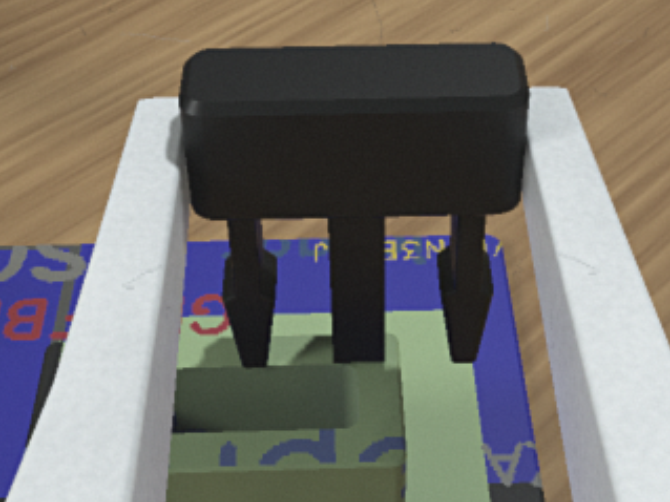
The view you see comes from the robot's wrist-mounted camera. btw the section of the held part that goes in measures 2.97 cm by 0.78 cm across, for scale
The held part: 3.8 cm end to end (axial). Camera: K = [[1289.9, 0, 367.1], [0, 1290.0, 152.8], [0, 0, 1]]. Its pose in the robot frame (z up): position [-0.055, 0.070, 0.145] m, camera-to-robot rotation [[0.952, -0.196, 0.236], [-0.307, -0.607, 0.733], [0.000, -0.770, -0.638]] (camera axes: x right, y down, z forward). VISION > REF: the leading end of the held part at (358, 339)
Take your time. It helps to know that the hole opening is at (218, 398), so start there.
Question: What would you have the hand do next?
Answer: Shift the held part 16.2 mm left and 7.1 mm toward the camera. Then guide it straight in.

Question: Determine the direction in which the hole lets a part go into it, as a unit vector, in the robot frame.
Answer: [0.00, 0.00, -1.00]

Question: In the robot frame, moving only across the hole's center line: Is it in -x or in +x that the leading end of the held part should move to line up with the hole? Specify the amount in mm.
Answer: 17.4 mm -x

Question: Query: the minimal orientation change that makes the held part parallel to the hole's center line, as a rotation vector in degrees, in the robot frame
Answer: [0, 0, 0]

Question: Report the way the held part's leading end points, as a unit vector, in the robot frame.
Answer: [0.01, 0.00, -1.00]
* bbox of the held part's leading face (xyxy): [241, 312, 476, 368]
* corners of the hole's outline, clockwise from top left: (83, 370), (357, 363), (360, 428), (71, 436)
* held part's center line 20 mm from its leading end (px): (356, 211)
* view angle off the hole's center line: 40 degrees
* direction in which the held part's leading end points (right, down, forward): [0.01, 0.77, 0.64]
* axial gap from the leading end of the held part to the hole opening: 0.3 mm
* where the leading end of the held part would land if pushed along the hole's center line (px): (358, 341)
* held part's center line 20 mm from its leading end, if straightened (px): (357, 211)
